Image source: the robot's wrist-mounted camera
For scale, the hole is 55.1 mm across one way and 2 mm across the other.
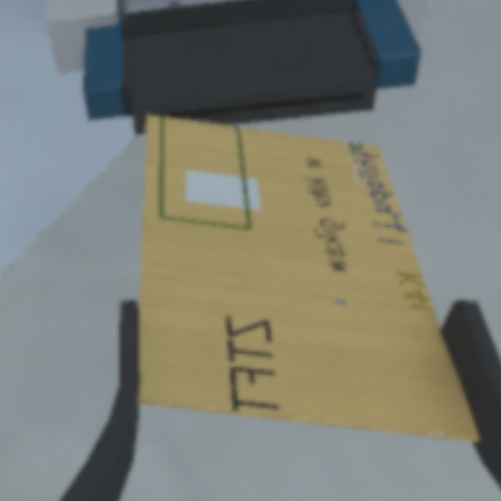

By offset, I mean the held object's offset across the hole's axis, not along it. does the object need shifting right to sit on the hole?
no

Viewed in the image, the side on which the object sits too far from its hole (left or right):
Right

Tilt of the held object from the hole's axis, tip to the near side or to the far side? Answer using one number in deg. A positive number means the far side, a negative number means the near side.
5

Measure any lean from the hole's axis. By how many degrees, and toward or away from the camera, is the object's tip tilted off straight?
5 degrees, away from the camera.

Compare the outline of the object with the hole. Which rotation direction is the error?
Clockwise

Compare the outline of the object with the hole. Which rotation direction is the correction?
Counterclockwise

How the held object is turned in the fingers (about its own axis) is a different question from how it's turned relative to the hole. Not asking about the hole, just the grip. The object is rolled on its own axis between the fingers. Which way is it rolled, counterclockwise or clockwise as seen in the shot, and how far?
Clockwise, 7°

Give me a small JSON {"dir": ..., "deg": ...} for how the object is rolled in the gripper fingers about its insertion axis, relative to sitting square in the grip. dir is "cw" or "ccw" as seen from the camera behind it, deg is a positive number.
{"dir": "cw", "deg": 7}

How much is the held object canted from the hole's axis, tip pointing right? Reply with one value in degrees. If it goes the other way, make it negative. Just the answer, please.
1

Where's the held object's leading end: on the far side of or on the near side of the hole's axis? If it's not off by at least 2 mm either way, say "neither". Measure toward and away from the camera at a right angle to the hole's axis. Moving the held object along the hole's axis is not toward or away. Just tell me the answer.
Near side

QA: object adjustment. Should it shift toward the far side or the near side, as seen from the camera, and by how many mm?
Far side, 7.8 mm
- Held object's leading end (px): (263, 131)
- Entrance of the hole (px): (252, 108)
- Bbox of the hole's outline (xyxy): [146, 93, 361, 123]
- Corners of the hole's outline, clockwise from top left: (146, 117), (361, 93), (360, 100), (147, 123)
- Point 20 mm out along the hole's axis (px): (261, 156)
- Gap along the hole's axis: 21.2 mm
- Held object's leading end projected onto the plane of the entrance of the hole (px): (252, 81)
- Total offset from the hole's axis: 7.9 mm
